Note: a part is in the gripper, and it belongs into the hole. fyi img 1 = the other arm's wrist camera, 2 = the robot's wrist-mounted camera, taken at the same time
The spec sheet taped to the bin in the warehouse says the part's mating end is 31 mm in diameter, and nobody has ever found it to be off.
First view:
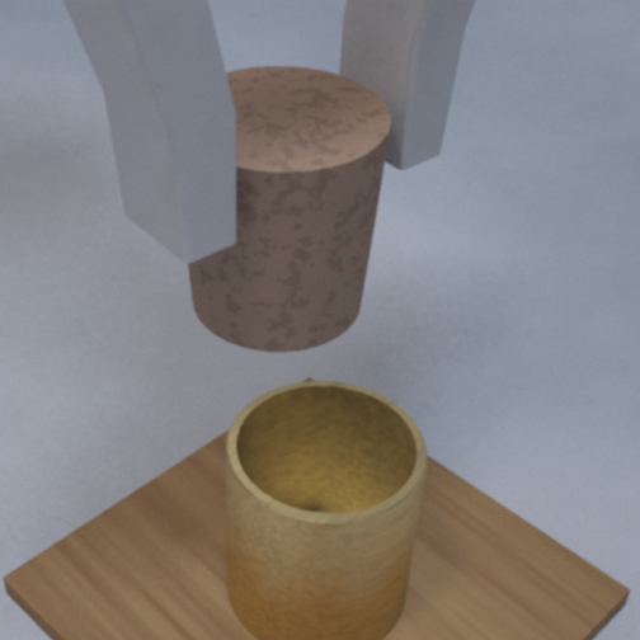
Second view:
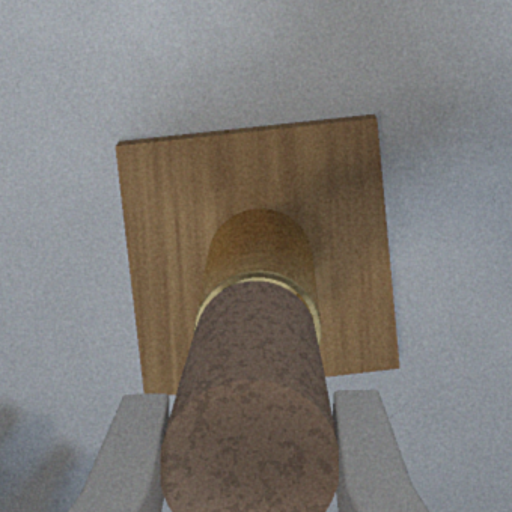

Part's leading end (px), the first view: (276,297)
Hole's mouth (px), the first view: (326,445)
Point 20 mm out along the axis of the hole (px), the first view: (332,358)
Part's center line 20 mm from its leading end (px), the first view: (279,197)
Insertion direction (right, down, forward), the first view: [-0.01, 0.77, 0.63]
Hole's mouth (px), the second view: (257,333)
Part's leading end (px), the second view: (255,339)
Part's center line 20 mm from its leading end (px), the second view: (252,404)
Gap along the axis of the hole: 24 mm
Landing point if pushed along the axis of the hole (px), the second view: (257,281)
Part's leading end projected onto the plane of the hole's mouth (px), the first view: (273,400)
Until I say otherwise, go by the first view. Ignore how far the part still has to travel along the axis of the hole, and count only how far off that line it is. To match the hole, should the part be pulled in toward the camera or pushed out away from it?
Pulled in
